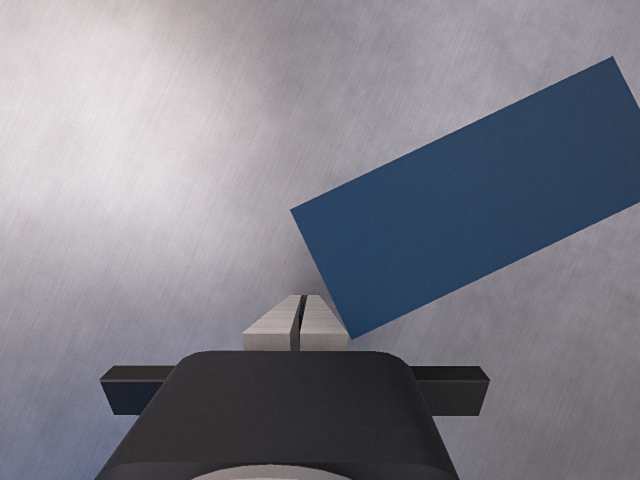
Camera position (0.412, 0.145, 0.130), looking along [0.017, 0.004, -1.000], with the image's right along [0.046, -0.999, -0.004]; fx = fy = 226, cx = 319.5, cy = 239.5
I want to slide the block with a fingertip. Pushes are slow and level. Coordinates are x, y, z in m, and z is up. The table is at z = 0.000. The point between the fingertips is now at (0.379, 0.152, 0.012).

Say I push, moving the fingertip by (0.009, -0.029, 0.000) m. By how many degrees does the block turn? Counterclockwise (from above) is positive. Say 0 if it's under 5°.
13

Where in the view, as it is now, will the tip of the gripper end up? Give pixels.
(361, 291)

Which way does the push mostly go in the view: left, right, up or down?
right

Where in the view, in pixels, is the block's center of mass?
(436, 210)

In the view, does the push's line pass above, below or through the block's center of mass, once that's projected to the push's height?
Below it

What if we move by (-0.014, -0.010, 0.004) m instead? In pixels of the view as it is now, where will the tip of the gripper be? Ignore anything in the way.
(322, 338)

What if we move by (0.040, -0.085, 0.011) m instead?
(488, 237)
